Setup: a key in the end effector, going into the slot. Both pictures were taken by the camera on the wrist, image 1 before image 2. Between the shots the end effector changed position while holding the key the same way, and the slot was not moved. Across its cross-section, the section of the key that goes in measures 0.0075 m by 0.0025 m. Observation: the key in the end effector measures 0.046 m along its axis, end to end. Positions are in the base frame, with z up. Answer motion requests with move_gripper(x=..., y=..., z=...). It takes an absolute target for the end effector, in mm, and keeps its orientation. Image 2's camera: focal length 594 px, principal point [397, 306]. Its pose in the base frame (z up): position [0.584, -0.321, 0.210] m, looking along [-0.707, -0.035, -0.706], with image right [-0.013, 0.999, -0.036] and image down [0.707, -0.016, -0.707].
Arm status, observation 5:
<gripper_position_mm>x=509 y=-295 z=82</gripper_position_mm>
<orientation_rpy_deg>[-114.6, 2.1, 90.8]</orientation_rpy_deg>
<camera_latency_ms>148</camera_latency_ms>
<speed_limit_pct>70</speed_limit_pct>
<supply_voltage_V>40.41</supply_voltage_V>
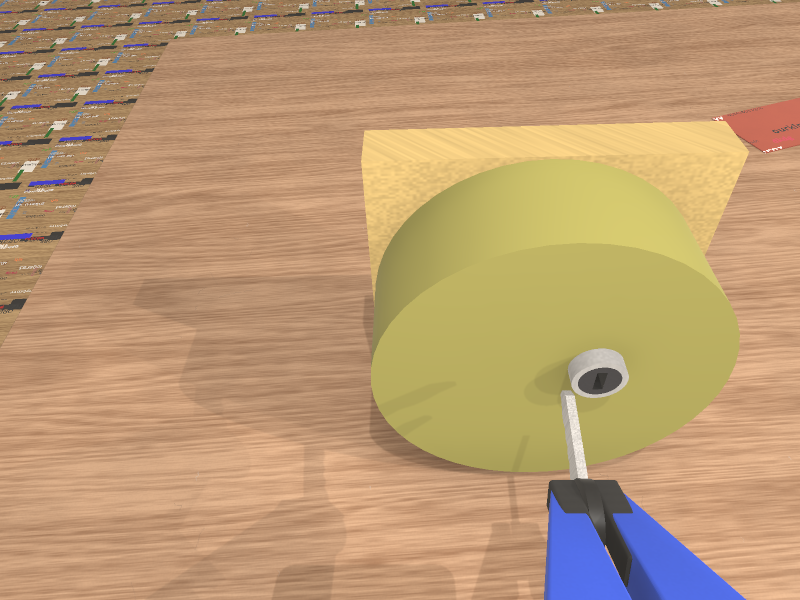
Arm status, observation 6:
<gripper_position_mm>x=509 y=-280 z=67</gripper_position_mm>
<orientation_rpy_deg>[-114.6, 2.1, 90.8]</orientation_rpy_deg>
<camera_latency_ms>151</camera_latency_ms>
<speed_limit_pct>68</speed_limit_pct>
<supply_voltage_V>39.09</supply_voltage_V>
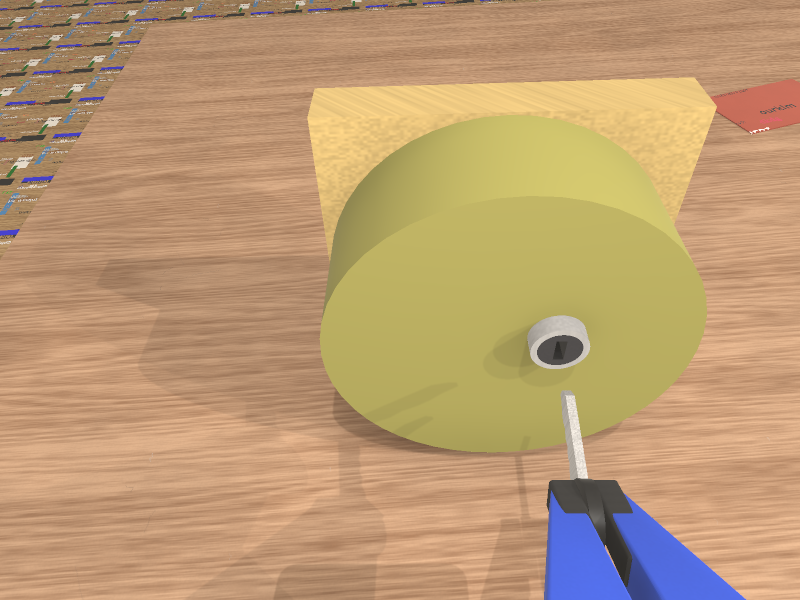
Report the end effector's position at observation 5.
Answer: x=509 y=-295 z=82

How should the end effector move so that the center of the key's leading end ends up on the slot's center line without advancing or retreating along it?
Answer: move_gripper(x=509, y=-280, z=72)
